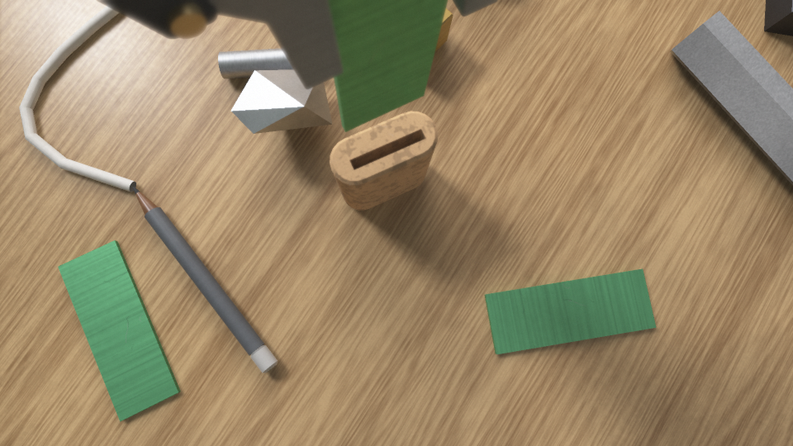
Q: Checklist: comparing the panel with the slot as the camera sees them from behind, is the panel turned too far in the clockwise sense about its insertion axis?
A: No

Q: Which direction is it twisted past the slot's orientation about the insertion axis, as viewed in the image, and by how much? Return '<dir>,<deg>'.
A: counterclockwise,2.2

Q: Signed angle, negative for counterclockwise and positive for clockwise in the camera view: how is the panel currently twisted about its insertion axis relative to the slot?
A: -2.2°

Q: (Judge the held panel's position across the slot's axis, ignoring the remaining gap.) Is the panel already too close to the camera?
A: No

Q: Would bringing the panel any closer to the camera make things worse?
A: No

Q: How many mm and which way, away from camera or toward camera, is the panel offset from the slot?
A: 4 mm away from the camera.

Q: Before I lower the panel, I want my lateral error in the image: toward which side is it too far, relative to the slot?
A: The left.
